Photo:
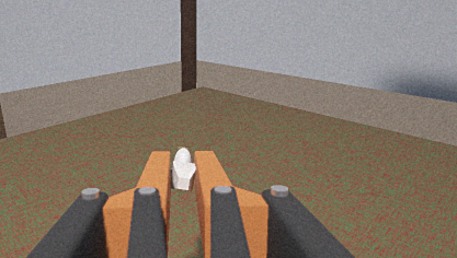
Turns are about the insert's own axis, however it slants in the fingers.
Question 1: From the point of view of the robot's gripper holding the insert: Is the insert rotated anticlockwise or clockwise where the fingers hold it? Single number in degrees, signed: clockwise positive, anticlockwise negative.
9
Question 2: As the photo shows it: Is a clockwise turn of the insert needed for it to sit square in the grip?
No
